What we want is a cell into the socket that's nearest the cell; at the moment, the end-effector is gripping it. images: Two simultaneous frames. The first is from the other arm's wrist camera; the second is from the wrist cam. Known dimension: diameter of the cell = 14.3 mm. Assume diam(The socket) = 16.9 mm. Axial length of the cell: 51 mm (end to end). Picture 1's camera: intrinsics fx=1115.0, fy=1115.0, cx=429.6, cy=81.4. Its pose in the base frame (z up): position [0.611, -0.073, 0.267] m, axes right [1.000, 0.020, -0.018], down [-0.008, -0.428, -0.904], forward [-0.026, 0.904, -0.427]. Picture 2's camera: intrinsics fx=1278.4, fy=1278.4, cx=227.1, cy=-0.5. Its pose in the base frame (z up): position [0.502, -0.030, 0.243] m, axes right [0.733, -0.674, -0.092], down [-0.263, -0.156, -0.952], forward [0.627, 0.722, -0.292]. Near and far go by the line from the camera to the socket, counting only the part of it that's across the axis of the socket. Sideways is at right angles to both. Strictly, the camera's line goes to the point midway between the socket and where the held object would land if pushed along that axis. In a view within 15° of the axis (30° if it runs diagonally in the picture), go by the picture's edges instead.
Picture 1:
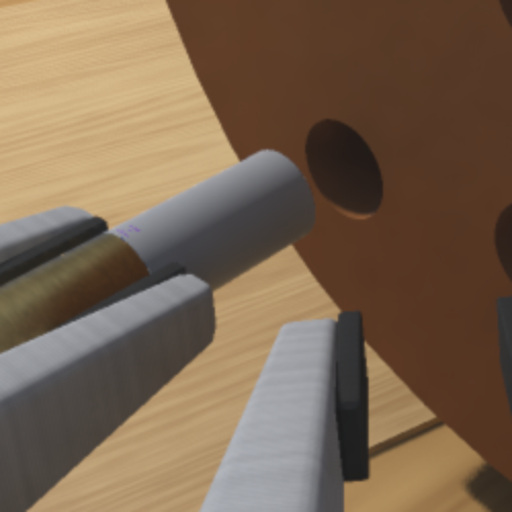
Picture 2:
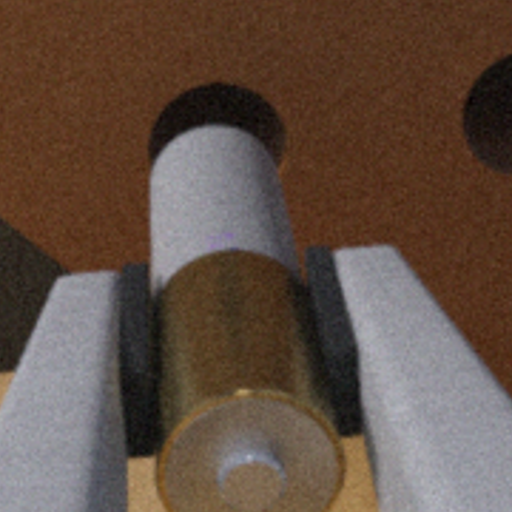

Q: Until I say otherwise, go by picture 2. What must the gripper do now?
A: It's lined up and straight, so push it straight in.
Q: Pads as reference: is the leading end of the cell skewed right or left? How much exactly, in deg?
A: 0°
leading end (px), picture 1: (283, 193)
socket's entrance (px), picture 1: (343, 169)
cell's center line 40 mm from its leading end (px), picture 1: (48, 325)
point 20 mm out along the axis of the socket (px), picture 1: (246, 223)
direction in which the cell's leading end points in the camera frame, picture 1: [0.64, -0.35, 0.68]
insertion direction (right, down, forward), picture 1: [0.65, -0.34, 0.68]
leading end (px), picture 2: (214, 184)
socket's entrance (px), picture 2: (218, 148)
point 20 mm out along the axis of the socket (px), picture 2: (227, 224)
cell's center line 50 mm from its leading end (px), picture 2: (251, 475)
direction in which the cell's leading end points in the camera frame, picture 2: [-0.06, -0.30, 0.95]
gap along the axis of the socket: 11.7 mm
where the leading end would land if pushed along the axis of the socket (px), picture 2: (210, 142)
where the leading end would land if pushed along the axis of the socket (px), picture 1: (338, 162)
